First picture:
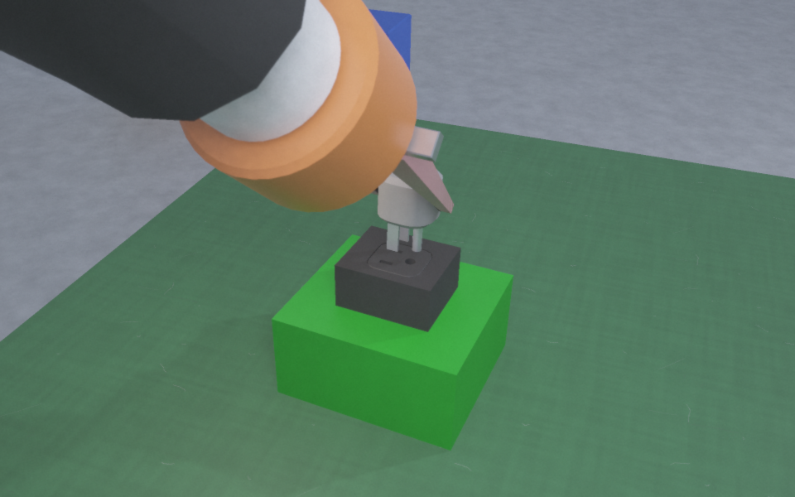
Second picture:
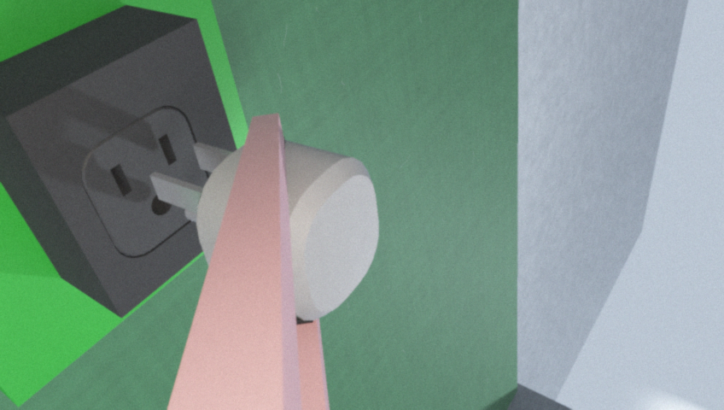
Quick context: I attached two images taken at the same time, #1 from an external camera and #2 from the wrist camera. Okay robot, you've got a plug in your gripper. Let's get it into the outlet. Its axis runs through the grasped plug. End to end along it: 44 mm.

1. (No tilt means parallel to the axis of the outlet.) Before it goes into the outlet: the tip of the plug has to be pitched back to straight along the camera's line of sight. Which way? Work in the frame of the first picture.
Away from the lens
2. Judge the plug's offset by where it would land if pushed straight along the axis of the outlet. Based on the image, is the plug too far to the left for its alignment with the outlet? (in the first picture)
No
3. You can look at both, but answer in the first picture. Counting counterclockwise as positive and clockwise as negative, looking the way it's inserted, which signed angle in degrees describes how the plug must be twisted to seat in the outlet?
2°
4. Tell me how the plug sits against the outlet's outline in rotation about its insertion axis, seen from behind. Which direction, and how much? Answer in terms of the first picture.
Clockwise, 2 degrees
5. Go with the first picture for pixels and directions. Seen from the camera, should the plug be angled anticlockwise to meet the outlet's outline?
Yes
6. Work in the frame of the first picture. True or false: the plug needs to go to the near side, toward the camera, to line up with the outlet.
True
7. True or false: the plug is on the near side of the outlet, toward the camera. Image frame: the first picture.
False
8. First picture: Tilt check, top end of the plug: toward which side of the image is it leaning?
Right
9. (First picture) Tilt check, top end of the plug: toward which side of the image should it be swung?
Left
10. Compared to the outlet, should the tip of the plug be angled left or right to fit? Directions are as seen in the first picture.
Right.
